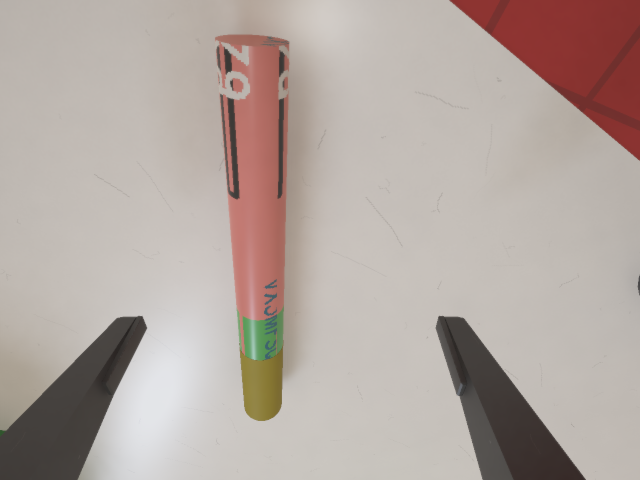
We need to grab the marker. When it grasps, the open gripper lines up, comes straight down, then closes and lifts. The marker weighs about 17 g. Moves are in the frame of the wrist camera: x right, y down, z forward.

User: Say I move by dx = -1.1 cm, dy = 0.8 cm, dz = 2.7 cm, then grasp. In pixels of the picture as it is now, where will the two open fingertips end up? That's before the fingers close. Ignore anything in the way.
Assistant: (151, 326) and (384, 326)

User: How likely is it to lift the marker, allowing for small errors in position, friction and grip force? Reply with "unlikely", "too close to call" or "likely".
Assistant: likely
